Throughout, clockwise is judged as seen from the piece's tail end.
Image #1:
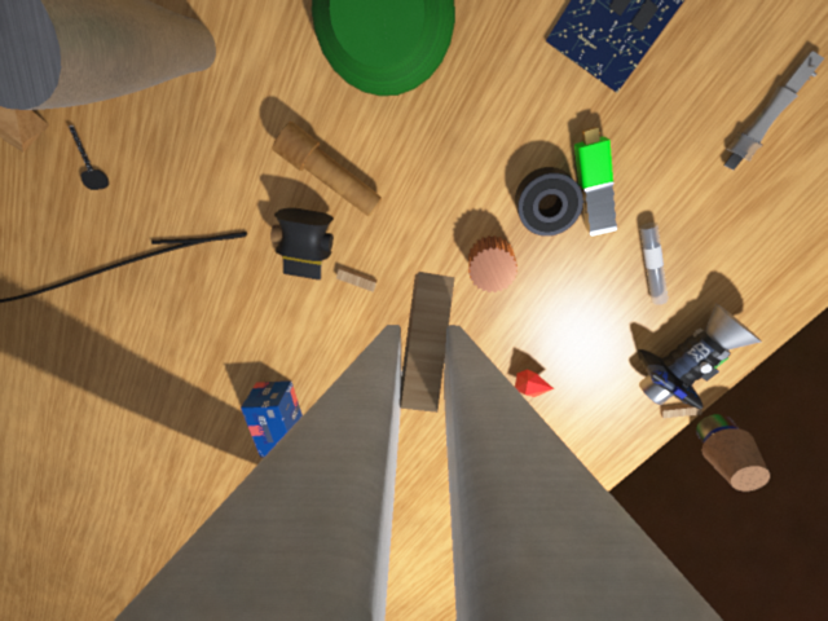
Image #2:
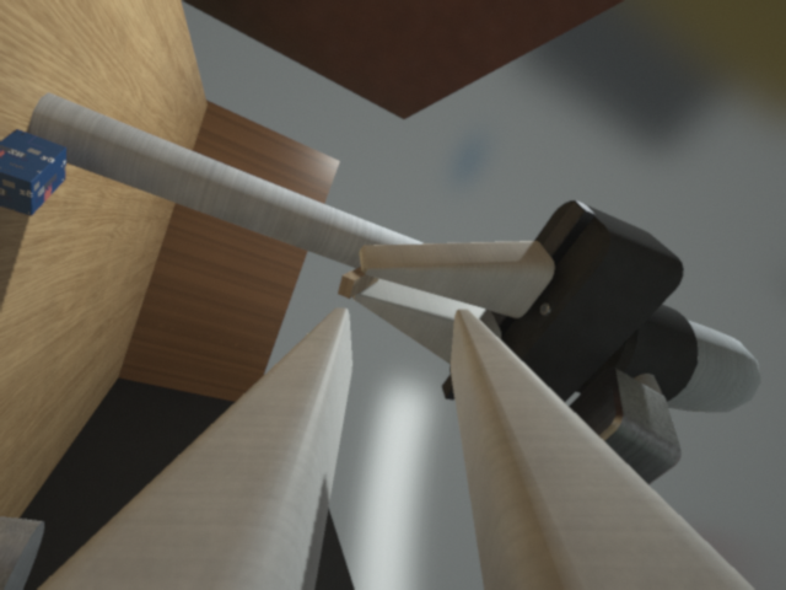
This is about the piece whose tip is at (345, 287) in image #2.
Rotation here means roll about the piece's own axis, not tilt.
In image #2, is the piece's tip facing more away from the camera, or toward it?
toward

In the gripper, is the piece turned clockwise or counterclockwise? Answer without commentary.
clockwise
